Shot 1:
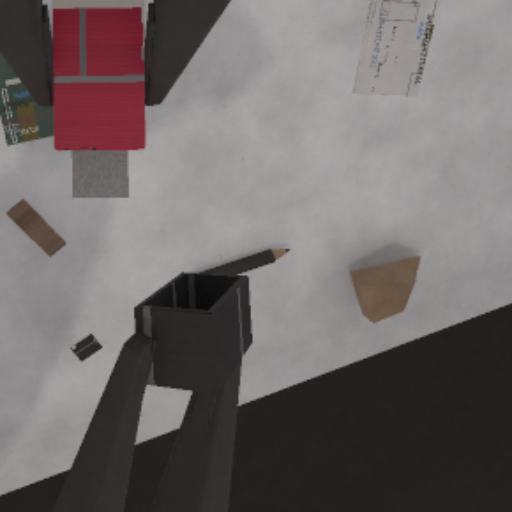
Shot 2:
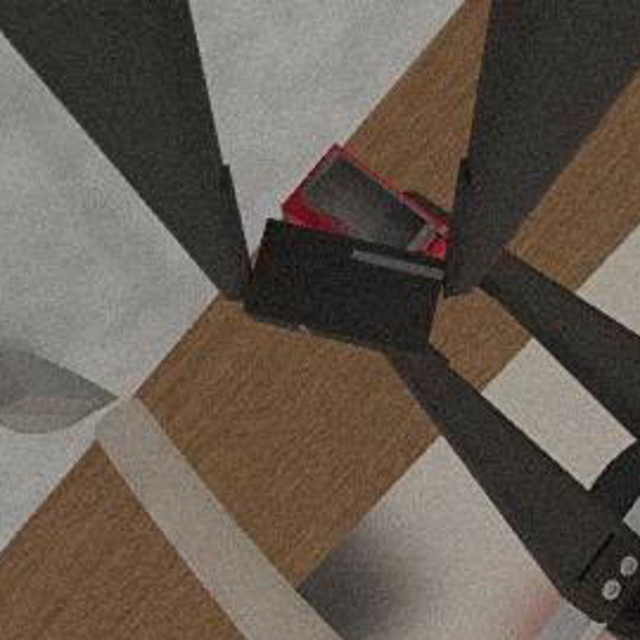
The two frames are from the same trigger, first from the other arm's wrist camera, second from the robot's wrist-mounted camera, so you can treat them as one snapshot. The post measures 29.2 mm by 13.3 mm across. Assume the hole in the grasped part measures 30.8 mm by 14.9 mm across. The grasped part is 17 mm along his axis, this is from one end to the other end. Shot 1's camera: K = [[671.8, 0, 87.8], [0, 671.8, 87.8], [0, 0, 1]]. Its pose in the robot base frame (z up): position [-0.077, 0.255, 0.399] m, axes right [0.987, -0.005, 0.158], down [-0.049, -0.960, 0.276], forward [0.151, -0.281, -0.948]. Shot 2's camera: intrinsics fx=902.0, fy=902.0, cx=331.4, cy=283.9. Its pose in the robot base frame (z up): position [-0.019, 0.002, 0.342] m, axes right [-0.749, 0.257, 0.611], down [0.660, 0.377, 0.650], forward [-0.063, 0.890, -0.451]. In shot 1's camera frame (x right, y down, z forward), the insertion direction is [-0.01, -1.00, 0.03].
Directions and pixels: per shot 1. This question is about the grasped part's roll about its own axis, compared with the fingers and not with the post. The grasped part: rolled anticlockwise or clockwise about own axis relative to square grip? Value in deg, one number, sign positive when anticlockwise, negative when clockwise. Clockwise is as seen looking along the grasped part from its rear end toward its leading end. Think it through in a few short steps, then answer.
Across its leading end, its midline runs from [159, 287] to [232, 292]
Square in the fingers, that would run from [164, 285] to [228, 295]
So it's rolled about 15° clockwise
Answer: -15
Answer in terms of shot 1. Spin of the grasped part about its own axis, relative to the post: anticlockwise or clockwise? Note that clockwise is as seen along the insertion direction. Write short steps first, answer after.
Across its leading end, its midline runs from [159, 287] to [232, 292]
Matched to the post, that would run from [157, 291] to [232, 288]
So it's rolled about 25° anticlockwise
Answer: Anticlockwise
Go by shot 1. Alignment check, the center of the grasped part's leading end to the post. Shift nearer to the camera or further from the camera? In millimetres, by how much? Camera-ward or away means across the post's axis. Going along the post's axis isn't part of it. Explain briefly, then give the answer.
Shot 1: leading end at [195, 290], post at [100, 190]
Shot 2: leading end at [347, 297], post at [367, 206]
Let g be the gap along the axis, d the offset away from shot 1's camera, and s the offset to the right in shot 1
s ≈ 23.0 mm
In shot 1 it looks 23.8 mm out along the axis: 0.99 g - 0.12 d + 0.01 s = 23.8
In shot 2 it looks -3.2 mm across the axis (right is positive): -0.85 d - 0.53 s = -3.2
Solving: g = 22.5 mm, d = -10.6 mm
Answer: 10.6 mm further
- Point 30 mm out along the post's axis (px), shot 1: [102, 307]
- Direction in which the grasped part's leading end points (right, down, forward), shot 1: [-0.05, -1.00, 0.04]
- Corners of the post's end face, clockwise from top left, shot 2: [336, 146], [436, 223], [399, 268], [299, 190]
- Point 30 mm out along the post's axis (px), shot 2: [369, 165]
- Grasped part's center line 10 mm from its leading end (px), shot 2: [345, 290]
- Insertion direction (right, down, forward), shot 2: [0.03, 0.19, 0.98]
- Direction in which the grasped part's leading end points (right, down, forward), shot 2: [0.04, 0.15, 0.99]
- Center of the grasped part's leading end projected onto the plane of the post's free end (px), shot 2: [348, 315]
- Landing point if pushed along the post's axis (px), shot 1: [193, 195]
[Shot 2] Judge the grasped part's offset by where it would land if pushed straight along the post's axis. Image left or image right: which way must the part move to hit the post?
Image right
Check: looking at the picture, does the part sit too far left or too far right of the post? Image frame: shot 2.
Too far left
